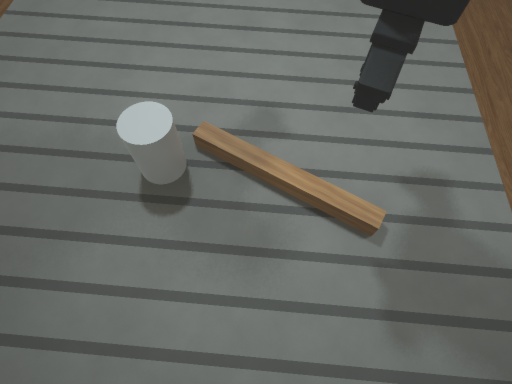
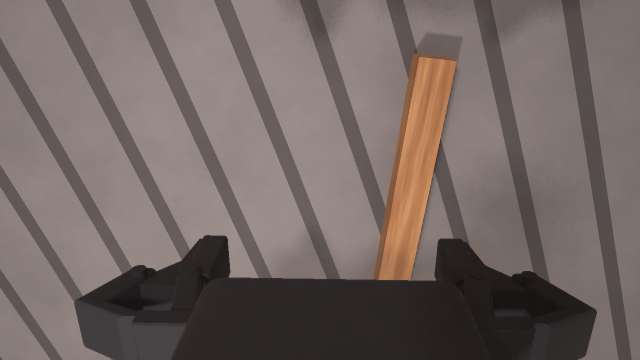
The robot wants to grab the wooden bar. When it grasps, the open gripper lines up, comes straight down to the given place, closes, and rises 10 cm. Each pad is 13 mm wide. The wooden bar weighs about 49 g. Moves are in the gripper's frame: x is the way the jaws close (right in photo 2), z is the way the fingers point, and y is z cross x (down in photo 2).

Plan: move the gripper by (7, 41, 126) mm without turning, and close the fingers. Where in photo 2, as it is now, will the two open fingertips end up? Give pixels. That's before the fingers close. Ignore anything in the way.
(285, 210) and (400, 211)

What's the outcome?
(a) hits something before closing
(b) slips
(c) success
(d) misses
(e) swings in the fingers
a
